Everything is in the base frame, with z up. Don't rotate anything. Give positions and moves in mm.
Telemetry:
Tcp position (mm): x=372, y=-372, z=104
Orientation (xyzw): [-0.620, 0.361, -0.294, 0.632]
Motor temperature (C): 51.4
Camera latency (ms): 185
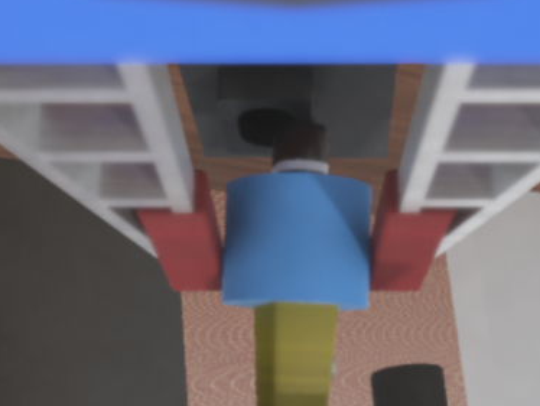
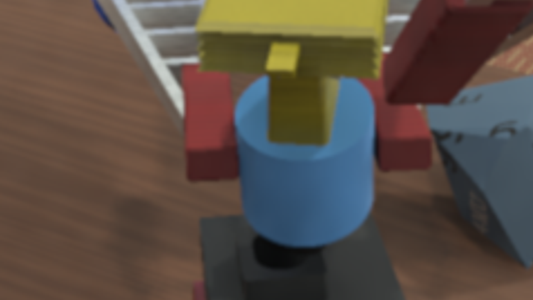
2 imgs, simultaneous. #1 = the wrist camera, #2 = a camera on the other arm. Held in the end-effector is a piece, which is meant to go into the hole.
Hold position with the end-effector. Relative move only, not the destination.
x=0, y=0, z=0
